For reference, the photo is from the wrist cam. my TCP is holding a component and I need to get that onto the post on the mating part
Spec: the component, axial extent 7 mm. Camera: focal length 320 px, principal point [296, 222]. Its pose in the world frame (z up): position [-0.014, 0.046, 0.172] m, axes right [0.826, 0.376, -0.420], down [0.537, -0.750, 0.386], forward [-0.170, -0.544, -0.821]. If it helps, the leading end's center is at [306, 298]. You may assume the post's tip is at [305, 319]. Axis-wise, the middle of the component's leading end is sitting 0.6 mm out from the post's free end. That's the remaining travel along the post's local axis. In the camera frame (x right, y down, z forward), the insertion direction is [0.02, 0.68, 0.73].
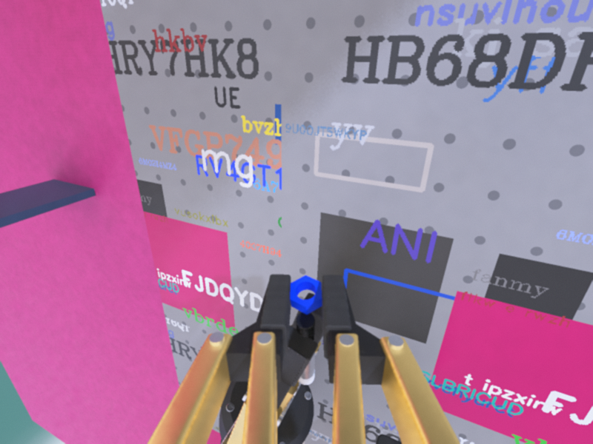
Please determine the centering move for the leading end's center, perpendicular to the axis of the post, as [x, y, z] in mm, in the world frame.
[4.2, -1.9, 8.2]

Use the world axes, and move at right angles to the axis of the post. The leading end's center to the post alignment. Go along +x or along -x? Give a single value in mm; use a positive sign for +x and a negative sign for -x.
4.2

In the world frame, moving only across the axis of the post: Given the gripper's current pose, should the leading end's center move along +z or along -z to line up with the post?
+z

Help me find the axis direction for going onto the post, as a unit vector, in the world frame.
[0.26, -0.90, -0.35]

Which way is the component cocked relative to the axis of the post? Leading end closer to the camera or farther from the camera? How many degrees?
Farther, 1.3°

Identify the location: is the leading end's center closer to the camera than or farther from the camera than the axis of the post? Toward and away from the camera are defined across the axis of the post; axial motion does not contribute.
Farther

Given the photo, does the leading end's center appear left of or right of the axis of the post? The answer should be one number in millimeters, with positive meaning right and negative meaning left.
0.6
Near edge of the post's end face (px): [305, 328]
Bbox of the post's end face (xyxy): [296, 311, 314, 328]
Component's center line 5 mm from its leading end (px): [306, 292]
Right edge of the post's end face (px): [314, 319]
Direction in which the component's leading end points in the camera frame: [0.08, 0.66, 0.74]
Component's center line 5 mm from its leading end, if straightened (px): [306, 292]
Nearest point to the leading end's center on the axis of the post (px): [305, 319]
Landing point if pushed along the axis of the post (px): [306, 299]
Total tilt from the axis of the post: 3.3°
